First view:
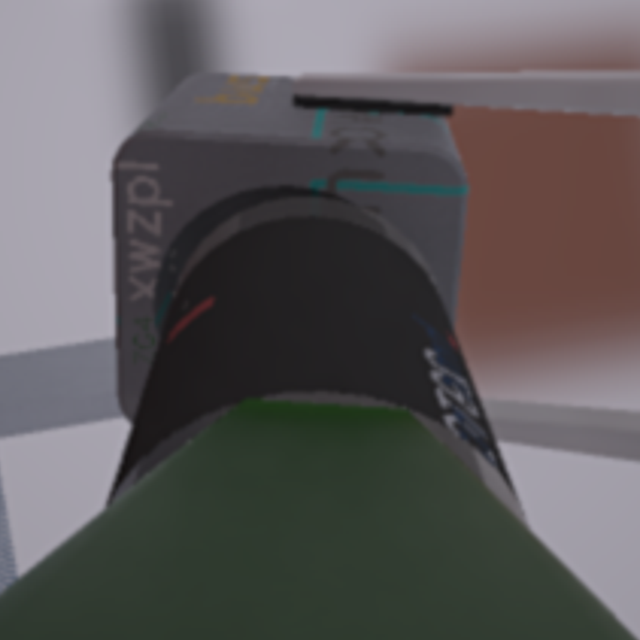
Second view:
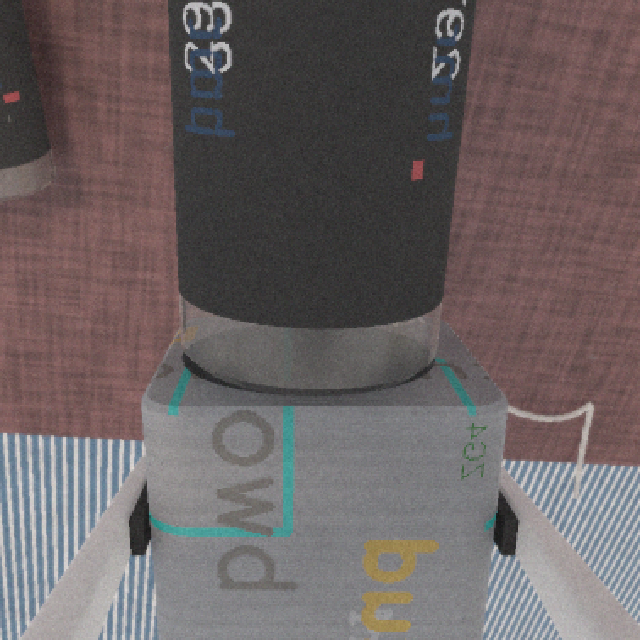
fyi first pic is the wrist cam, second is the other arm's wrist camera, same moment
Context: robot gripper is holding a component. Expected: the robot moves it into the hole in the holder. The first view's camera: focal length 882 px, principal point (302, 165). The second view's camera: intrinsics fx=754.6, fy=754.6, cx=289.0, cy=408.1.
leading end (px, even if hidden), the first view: (306, 319)
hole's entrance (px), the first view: (286, 313)
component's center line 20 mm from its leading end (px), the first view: (308, 381)
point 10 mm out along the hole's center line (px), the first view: (281, 342)
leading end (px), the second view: (308, 350)
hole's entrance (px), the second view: (308, 353)
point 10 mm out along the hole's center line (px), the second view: (308, 298)
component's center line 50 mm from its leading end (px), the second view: (320, 31)
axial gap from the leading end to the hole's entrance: 1.6 mm
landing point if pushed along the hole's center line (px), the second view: (308, 359)
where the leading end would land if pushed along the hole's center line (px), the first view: (307, 315)
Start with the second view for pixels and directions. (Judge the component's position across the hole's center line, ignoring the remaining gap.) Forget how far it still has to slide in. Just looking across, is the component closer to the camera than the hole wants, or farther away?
closer
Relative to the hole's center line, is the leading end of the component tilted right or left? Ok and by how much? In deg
left, 1°
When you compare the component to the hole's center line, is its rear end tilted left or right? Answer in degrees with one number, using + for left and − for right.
-1
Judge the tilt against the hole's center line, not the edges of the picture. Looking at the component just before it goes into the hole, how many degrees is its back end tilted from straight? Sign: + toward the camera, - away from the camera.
+4°
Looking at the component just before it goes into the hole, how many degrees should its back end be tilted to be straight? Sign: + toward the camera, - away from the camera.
-4°
